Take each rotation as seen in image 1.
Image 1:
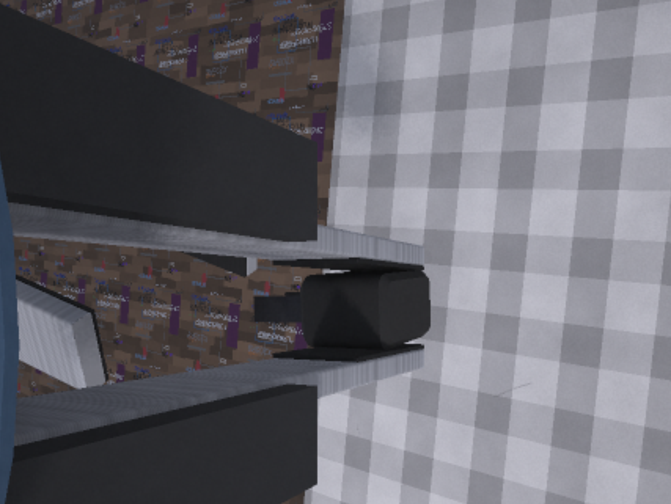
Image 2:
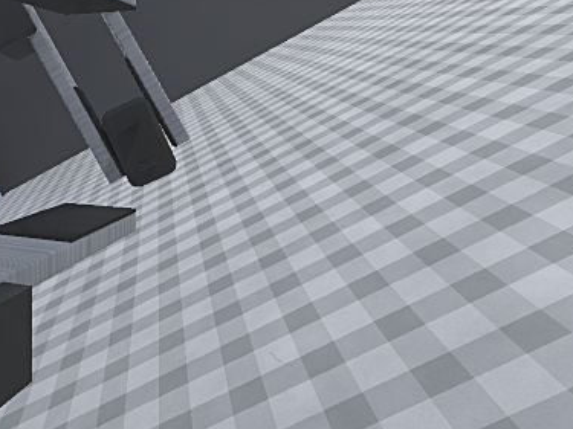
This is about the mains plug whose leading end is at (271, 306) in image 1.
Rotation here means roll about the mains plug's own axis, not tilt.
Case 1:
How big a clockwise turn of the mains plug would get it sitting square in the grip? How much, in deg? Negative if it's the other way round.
5
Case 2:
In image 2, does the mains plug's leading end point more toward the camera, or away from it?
Toward
